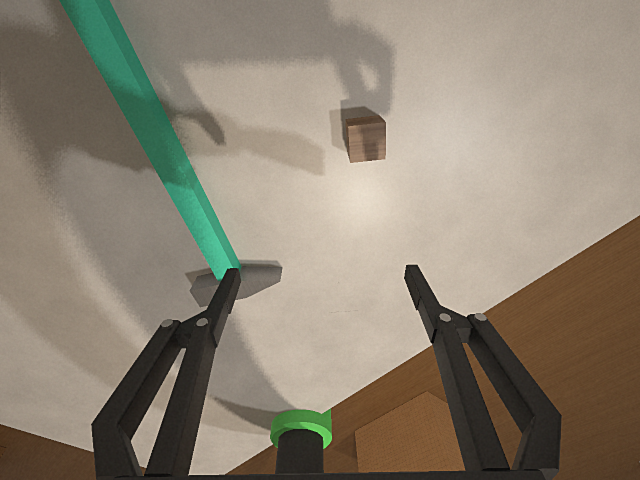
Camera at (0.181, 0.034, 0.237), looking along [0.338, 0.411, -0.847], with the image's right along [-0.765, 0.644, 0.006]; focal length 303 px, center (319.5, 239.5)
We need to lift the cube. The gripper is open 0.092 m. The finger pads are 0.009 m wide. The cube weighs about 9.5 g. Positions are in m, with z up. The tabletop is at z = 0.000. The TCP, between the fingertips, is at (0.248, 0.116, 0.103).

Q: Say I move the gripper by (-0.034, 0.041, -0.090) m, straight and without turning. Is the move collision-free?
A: Yes.
